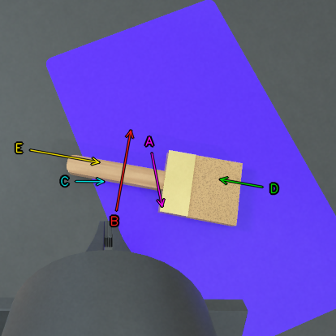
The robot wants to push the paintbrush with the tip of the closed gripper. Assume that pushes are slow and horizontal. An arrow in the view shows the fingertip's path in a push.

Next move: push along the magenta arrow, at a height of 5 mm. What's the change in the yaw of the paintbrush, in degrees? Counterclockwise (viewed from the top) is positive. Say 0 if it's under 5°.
34
